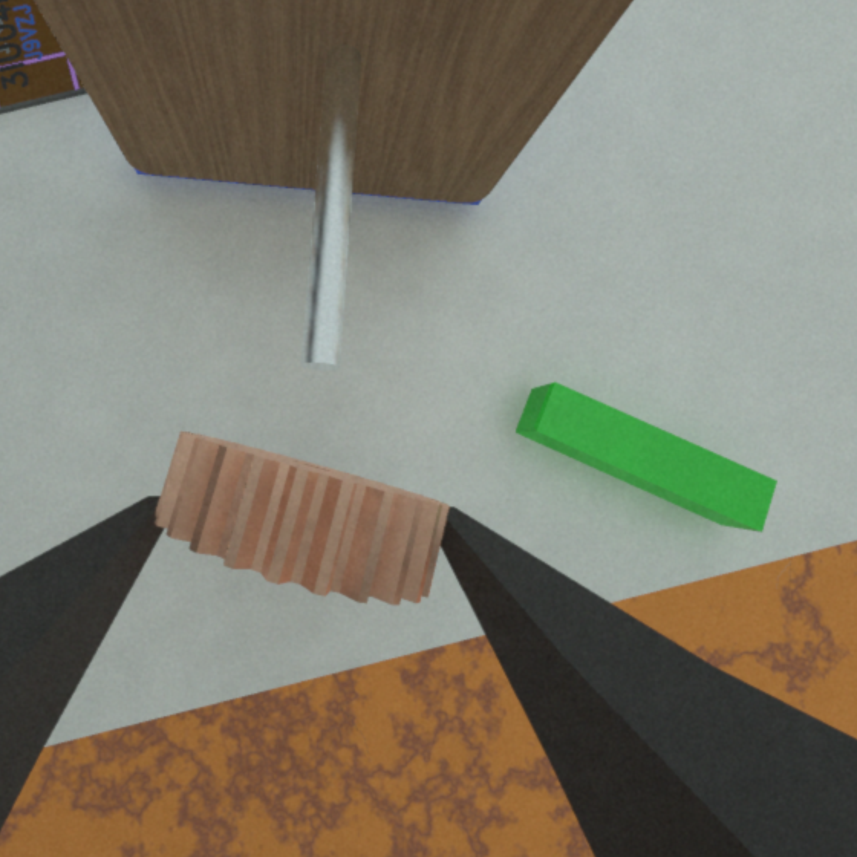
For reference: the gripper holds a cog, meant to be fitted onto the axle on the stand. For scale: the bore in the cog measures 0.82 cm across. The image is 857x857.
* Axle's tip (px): [320, 366]
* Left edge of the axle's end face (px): [300, 365]
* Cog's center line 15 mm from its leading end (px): [292, 545]
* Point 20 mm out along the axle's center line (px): [312, 471]

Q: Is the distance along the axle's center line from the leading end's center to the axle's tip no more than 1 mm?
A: No
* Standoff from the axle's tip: 19.2 mm
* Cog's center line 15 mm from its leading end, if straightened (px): [307, 548]
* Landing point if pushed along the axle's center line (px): [320, 367]
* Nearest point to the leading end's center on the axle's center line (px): [312, 466]

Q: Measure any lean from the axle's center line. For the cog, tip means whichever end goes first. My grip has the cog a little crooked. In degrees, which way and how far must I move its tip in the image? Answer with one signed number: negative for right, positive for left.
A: 11°

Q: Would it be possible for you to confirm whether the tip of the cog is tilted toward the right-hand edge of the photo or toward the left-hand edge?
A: It is tilted toward the right-hand edge.

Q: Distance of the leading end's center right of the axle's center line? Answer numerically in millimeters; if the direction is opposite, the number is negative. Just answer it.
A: 0.1
